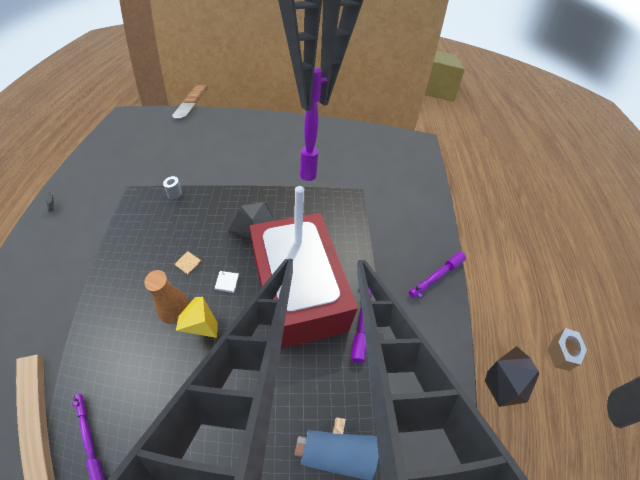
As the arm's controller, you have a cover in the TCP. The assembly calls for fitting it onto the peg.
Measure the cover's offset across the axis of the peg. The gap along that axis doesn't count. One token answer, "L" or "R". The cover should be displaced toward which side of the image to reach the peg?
L
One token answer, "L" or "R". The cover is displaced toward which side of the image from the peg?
R
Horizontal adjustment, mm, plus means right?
-5.8 mm
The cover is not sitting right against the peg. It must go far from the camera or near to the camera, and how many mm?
Near to the camera, by 13.2 mm.
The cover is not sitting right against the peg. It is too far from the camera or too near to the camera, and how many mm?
Too far from the camera, by 13.2 mm.
